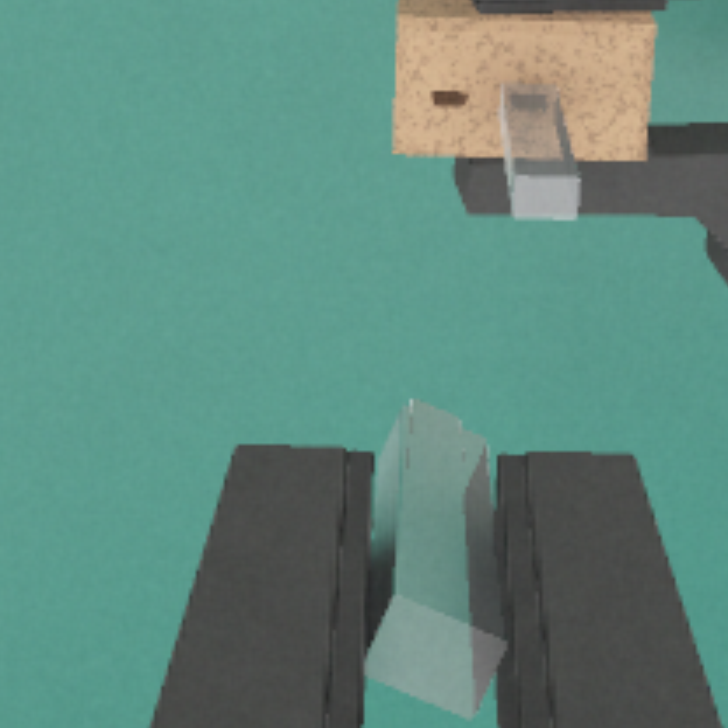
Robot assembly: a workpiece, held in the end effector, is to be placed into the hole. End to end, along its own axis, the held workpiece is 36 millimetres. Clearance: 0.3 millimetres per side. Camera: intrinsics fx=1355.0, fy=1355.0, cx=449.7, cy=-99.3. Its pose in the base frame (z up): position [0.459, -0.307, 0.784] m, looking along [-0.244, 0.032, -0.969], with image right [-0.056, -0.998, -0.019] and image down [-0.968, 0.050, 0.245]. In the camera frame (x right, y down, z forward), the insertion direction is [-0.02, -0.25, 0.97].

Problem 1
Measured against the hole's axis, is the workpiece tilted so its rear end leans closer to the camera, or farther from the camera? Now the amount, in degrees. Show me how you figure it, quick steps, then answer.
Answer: Leading end at (432, 416)
30 mm back along its center line: (433, 603)
If it were straight, that would be at (435, 690)
The difference has a component of 79.1 px closer to the camera
At about 12.46 px/mm, that's 79.1 / 12.46 = 6.3 mm
Its rear end leans asin(6.3 / 30) = 12° that way, so its leading end points farther from the camera
Answer: Closer, 12 deg
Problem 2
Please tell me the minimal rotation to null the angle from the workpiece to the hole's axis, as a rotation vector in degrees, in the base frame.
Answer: [0, -12, 0]
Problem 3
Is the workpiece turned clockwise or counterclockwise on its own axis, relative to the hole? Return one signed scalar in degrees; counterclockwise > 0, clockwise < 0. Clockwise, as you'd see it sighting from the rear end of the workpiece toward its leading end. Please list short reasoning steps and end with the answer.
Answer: Across its leading end, its midline runs from (407, 405) to (457, 427)
Matched to the hole, that would run from (405, 415) to (459, 417)
So it's rolled about 22° clockwise
Answer: -22
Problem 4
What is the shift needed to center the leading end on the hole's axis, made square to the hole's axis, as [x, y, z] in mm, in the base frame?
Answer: [1.0, -2.9, -0.1]
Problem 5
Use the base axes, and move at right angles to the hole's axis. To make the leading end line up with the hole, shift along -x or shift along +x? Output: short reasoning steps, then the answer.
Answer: Move right ≈ 2.9 mm, along [-0.03, -1.00, -0.04]
Move farther from the camera ≈ -1.1 mm, along [-1.00, 0.03, 0.00]
x: 2.9 × -0.03 + -1.1 × -1.0 = 1.0 mm
Answer: +x
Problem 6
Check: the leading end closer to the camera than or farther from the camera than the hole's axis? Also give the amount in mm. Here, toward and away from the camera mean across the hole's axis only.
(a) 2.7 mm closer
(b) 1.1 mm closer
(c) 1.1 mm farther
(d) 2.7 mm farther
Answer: c
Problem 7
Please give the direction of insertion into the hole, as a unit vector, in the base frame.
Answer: [0.00, 0.04, -1.00]
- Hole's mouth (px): (449, 99)
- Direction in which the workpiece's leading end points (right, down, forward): [-0.02, -0.03, 1.00]
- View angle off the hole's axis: 23 deg
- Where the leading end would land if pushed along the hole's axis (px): (429, 107)
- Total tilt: 12 deg
